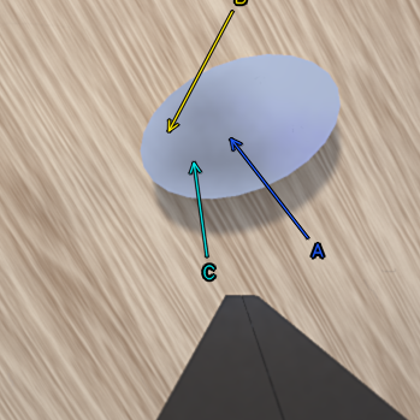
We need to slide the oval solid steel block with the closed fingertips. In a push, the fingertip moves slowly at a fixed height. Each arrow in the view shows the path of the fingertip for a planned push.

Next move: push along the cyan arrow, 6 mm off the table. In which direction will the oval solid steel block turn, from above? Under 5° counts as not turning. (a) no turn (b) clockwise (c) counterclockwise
b
